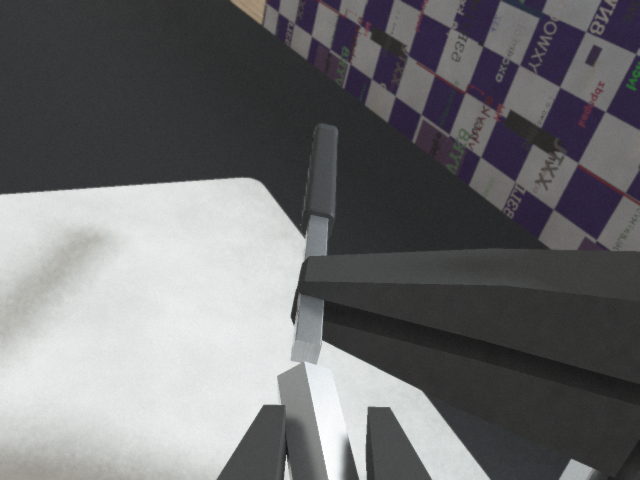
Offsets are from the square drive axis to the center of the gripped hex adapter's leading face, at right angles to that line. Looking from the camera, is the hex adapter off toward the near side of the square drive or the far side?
Near side
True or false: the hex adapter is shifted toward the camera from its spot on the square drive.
True
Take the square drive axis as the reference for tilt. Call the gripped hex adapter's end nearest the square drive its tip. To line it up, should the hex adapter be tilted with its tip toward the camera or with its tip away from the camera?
Tilt it 5° with its tip away from the camera.
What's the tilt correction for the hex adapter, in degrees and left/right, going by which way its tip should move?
12° right
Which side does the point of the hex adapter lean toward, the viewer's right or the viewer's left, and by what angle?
The viewer's left, 12°
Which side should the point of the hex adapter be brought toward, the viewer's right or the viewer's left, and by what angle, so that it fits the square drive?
The viewer's right, 12°
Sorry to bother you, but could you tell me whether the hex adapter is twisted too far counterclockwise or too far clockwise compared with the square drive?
Counterclockwise
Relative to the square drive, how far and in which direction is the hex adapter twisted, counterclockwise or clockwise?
It's twisted 12° counterclockwise.
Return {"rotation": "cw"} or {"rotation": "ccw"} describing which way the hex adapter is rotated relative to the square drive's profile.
{"rotation": "ccw"}
